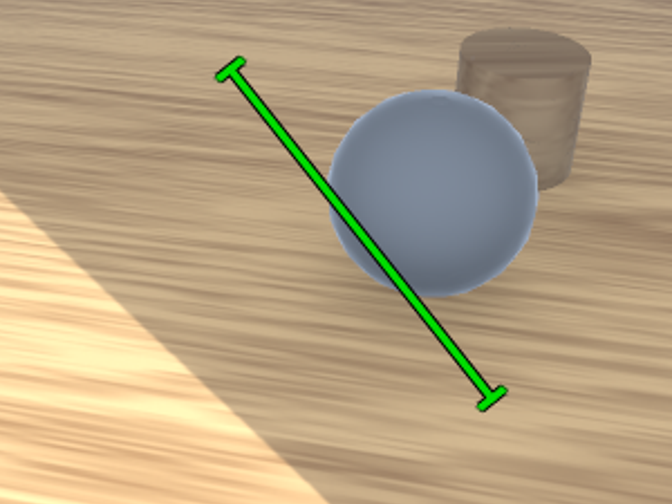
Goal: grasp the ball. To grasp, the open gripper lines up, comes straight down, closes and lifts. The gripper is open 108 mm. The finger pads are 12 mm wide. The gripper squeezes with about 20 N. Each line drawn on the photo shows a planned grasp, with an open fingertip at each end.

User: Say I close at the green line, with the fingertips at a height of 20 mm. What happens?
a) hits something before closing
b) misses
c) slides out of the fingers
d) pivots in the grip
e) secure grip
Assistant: c
